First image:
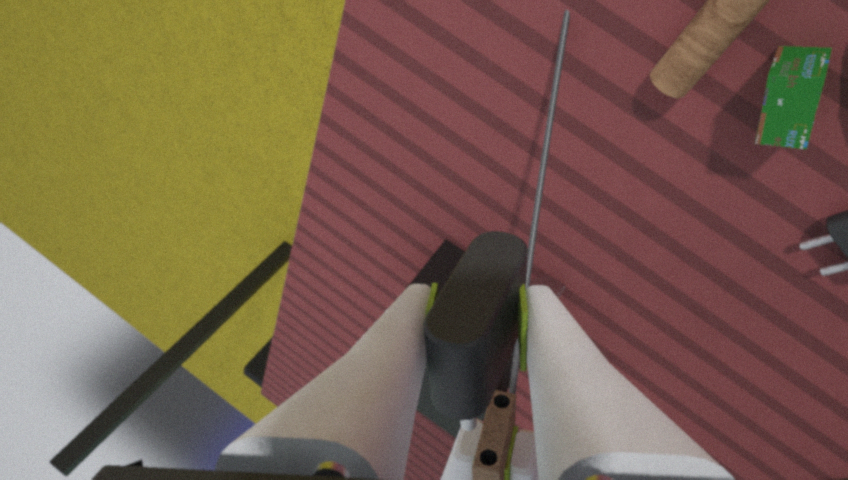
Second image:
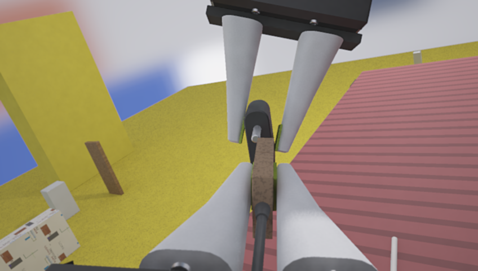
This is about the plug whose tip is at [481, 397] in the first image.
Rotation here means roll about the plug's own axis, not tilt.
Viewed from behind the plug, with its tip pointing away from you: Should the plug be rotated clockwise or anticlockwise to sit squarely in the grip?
anticlockwise

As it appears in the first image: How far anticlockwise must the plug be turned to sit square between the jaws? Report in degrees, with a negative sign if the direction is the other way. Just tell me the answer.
19

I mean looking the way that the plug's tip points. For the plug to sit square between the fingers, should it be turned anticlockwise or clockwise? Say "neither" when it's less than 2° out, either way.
anticlockwise

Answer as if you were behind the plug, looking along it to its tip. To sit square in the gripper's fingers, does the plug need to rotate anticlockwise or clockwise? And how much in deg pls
anticlockwise, 19°
